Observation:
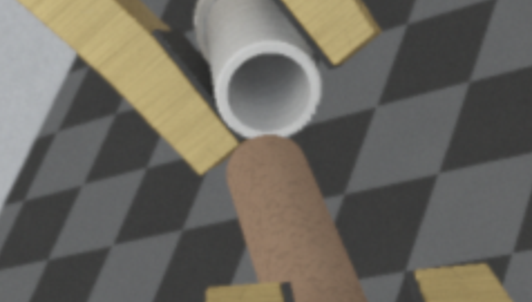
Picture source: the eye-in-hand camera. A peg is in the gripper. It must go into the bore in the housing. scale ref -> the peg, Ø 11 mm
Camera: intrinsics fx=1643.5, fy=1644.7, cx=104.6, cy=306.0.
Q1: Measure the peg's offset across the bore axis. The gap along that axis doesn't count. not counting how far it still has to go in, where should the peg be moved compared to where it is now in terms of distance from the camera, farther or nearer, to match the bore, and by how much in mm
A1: nearer, 4 mm
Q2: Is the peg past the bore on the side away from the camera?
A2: Yes
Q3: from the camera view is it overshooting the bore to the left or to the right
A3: to the left
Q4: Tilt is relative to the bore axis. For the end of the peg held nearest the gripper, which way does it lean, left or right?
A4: right
